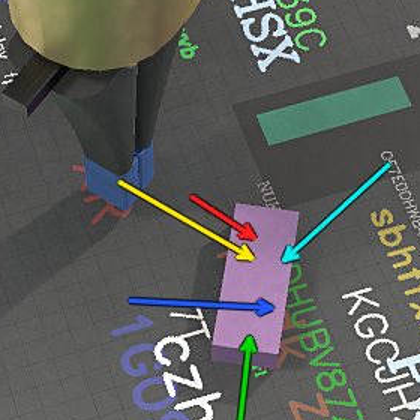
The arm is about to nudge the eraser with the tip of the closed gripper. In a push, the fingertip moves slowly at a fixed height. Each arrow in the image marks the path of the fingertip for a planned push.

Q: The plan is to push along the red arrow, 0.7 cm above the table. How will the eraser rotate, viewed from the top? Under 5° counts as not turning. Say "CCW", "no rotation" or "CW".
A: CW
